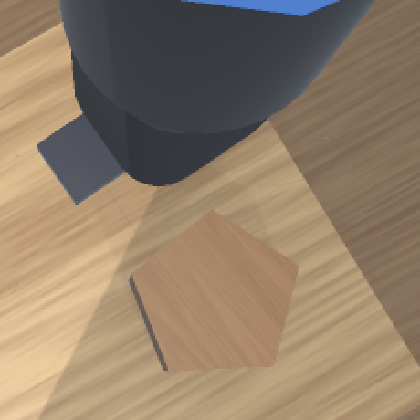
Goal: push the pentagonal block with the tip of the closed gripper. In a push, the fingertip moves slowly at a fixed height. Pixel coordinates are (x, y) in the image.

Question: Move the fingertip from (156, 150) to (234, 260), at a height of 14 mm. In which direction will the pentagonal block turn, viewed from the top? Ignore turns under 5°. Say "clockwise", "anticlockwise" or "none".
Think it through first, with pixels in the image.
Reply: In the image, it goes mostly down.
The center of mass is at (212, 299).
The push's line passes right of the center of mass.
Pushing down, right of the center of mass, turns it clockwise.
Answer: clockwise
